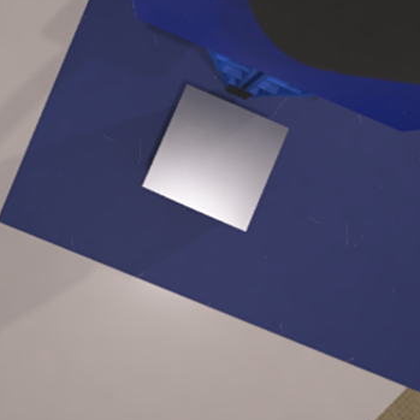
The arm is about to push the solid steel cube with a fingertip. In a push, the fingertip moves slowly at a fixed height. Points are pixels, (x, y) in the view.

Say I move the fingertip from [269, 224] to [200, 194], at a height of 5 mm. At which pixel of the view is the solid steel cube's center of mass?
[211, 157]

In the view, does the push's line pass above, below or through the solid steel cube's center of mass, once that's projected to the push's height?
Below it

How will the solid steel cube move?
It slides, and turns clockwise by about 40° (seen from above).
